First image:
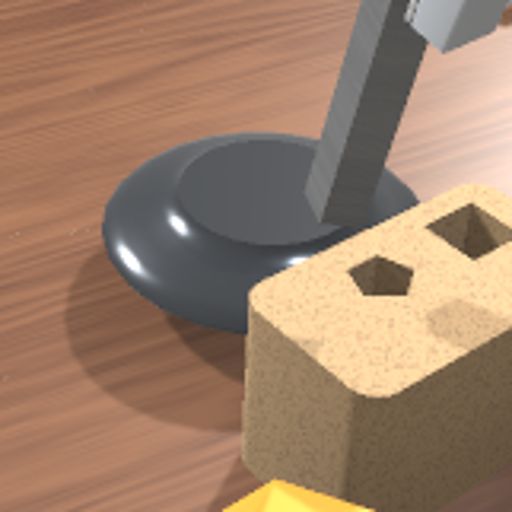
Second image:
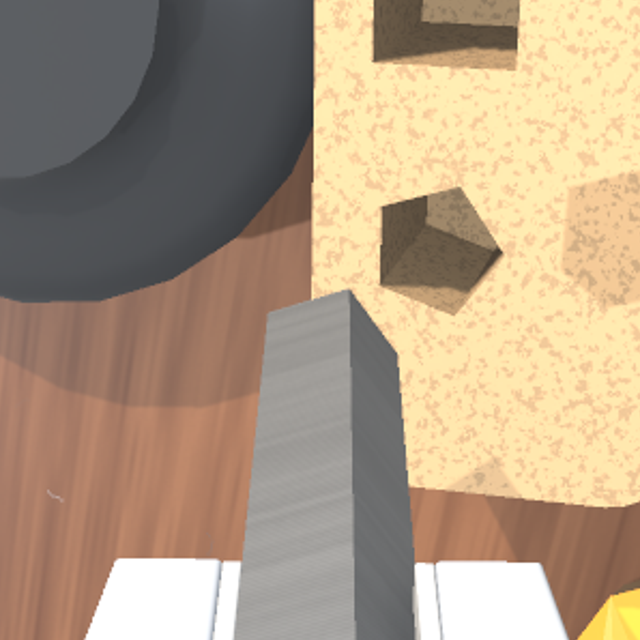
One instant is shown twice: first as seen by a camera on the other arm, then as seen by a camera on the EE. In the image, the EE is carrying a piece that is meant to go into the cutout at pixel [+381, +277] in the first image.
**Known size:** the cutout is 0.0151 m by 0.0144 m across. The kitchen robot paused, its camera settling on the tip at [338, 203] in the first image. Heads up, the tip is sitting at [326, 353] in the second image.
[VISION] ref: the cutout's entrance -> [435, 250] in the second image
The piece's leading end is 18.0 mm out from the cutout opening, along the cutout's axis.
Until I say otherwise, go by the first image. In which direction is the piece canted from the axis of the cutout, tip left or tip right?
Left

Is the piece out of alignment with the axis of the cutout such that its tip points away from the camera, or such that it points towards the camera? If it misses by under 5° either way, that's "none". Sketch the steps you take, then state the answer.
If it were straight, the piece would be seen about 54° from end-on
It's seen about 45° from end-on
Its back end leans 54 - 45 = 9° towards the camera, so its tip points away from the camera
So: Away

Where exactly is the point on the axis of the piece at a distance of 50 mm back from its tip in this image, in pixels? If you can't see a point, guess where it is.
[399, 20]

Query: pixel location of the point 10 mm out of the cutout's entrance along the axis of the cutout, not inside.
[386, 240]

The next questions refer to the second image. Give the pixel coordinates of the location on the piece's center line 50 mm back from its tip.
[322, 558]

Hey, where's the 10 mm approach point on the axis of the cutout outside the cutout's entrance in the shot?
[418, 275]

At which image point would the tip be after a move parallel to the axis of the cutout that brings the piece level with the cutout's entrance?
[363, 304]

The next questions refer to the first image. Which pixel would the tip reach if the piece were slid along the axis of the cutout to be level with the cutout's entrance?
[332, 270]

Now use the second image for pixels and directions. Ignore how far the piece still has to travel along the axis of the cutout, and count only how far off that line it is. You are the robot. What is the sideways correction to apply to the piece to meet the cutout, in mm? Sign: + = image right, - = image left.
+8.3 mm

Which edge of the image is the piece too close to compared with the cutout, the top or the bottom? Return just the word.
bottom
